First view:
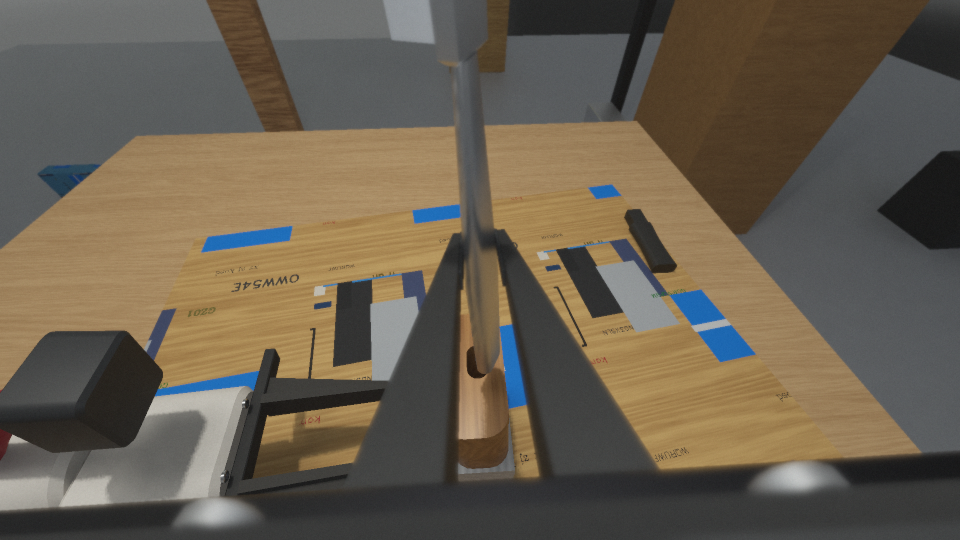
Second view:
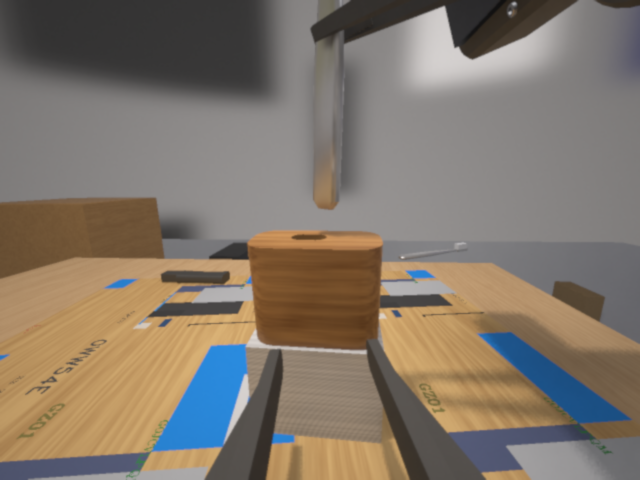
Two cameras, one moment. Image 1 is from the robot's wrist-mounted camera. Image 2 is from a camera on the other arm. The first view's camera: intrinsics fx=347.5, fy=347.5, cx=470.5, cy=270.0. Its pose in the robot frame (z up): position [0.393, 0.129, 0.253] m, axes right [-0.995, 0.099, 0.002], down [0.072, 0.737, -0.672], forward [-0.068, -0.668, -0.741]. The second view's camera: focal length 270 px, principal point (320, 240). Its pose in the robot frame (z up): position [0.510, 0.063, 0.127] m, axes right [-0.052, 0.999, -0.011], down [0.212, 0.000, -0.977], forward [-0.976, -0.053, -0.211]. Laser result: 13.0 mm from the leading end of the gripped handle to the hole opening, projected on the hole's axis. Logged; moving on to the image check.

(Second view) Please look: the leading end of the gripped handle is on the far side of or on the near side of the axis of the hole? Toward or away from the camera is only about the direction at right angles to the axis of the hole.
far side

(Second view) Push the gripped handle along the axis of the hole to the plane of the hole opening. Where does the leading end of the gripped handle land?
(326, 234)

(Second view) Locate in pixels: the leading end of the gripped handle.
(325, 208)

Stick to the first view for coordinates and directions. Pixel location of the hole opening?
(477, 361)

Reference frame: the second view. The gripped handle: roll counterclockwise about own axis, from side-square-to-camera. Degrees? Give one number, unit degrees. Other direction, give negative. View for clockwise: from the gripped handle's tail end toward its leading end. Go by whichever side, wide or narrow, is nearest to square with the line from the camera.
-34

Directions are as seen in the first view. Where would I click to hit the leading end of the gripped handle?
(488, 362)

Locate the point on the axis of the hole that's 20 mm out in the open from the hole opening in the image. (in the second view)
(307, 195)

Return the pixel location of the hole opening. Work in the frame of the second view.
(308, 237)

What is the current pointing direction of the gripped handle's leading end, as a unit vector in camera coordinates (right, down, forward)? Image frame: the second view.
[-0.02, 0.96, 0.29]

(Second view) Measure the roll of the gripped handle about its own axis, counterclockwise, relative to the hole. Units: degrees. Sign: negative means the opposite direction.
-29

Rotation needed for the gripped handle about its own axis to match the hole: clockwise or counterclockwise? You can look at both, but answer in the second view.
counterclockwise

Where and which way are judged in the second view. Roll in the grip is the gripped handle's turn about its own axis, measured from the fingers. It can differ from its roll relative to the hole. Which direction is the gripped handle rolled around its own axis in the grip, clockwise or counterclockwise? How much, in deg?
29° clockwise

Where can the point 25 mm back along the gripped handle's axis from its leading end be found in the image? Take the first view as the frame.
(486, 334)

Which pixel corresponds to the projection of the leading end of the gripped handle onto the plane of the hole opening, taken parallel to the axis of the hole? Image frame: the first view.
(489, 376)

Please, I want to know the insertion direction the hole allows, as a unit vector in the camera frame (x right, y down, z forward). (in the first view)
[0.08, 0.67, 0.74]

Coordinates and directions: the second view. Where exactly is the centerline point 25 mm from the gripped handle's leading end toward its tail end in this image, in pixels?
(327, 154)
